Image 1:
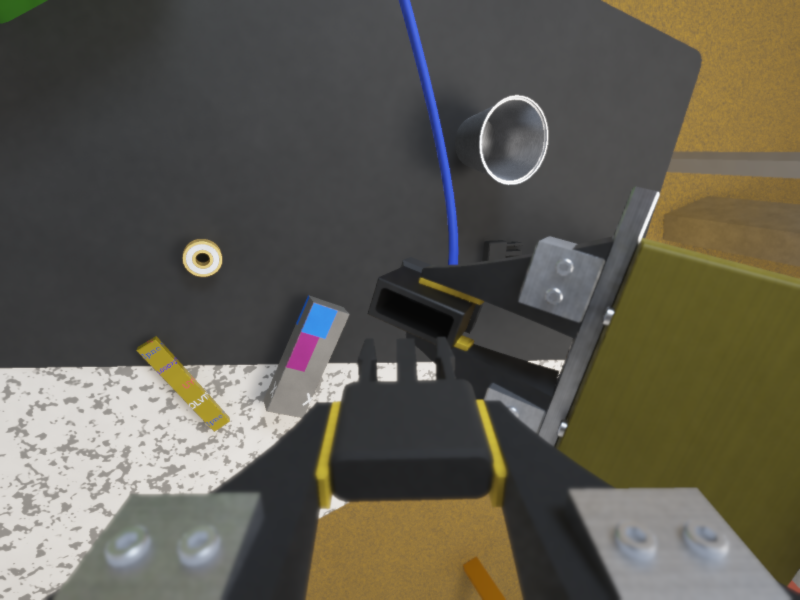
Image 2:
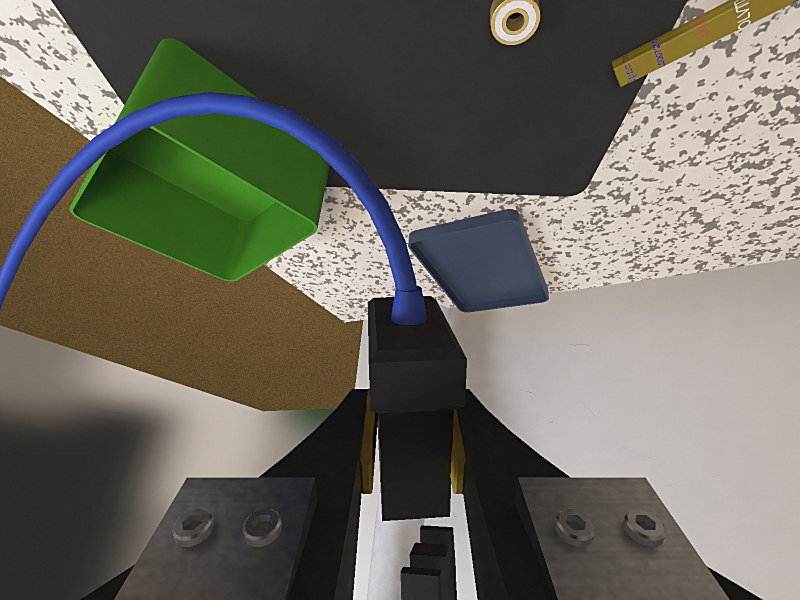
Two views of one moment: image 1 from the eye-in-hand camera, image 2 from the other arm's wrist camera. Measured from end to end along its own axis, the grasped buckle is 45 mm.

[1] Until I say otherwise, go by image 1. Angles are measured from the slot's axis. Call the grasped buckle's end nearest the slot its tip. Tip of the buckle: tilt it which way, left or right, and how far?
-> 20.8° to the right

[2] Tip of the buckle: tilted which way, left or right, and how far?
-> 20.8° to the left

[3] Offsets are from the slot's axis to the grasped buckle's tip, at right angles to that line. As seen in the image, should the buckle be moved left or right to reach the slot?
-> Left

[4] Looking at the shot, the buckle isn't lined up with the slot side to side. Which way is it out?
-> Right

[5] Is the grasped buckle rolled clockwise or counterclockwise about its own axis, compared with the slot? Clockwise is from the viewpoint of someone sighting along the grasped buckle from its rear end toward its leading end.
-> Counterclockwise

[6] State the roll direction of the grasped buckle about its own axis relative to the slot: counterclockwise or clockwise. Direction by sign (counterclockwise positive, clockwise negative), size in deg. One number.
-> +18.2

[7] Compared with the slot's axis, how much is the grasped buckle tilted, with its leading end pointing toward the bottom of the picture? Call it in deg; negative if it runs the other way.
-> -7.5

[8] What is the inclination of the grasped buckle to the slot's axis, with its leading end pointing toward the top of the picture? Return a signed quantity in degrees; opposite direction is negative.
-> +7.5

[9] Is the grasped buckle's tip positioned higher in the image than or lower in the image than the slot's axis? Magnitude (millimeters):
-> Lower, 5 mm

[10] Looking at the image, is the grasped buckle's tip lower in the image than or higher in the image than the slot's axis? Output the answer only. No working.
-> Lower

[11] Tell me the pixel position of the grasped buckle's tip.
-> (405, 351)

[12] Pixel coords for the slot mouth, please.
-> (413, 314)

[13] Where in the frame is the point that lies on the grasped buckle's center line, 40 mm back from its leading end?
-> (410, 459)

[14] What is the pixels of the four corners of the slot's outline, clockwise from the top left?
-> (382, 286), (455, 317), (445, 342), (374, 311)

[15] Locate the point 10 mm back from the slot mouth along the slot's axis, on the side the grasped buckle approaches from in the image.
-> (401, 323)

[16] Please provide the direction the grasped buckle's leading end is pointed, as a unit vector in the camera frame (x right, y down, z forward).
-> [-0.01, -0.36, 0.93]

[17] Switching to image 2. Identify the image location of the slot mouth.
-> (408, 469)

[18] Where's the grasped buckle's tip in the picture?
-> (429, 547)

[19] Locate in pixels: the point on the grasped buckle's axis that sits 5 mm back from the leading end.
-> (430, 571)

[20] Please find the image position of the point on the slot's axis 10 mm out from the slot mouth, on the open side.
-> (408, 506)

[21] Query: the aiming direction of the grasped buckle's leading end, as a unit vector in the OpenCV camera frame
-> [-0.05, -1.00, 0.08]

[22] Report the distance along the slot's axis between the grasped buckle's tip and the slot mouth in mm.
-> 17 mm

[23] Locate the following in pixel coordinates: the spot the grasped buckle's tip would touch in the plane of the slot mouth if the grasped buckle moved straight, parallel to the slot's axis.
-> (430, 484)

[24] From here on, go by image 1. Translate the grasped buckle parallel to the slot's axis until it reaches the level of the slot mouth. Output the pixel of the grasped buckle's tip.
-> (424, 332)
